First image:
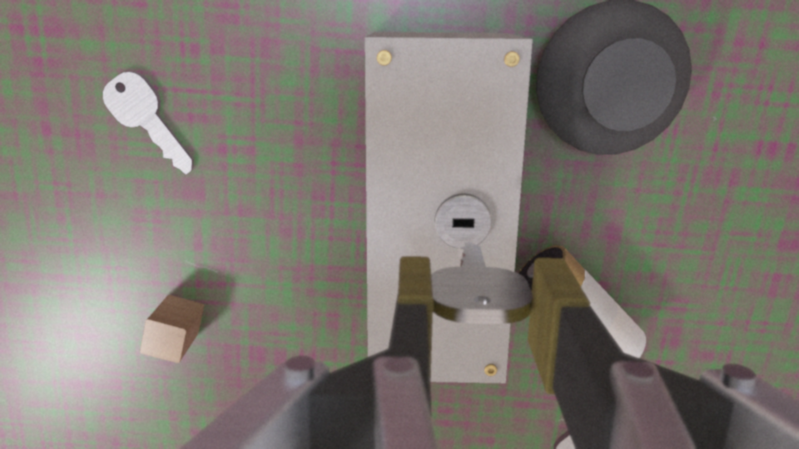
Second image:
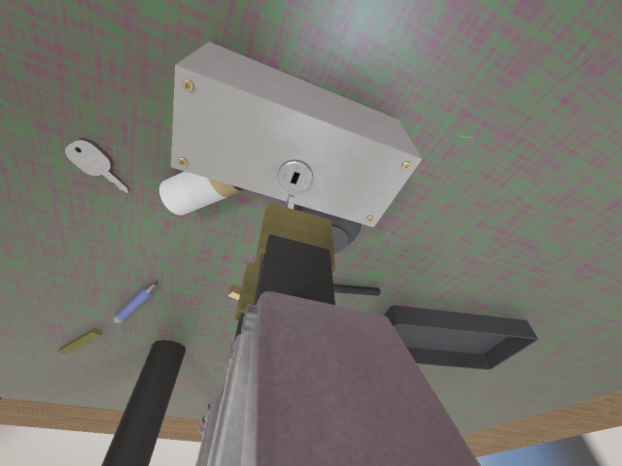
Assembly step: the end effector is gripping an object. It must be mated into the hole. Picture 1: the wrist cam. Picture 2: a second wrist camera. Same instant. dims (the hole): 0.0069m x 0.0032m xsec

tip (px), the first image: [467, 246]
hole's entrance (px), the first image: [463, 223]
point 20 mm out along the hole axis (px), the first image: [469, 246]
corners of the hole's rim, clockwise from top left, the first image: [452, 218], [474, 218], [474, 228], [452, 227]
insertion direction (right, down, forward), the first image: [0.02, -0.33, 0.94]
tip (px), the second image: [290, 196]
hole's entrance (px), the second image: [295, 178]
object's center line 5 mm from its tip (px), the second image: [290, 203]
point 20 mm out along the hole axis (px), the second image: [293, 202]
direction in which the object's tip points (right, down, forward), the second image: [0.00, -0.68, 0.73]
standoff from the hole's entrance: 16.3 mm
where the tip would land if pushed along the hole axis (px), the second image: [292, 177]
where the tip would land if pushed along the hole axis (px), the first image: [463, 227]

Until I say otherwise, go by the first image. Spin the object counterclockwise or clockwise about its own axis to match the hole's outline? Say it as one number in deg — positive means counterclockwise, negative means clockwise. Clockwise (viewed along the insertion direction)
0

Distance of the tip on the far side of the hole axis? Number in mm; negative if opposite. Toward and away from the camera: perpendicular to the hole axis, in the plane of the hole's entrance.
1.3

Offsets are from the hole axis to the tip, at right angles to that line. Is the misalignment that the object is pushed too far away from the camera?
Yes

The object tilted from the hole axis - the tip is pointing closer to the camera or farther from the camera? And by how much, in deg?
0°
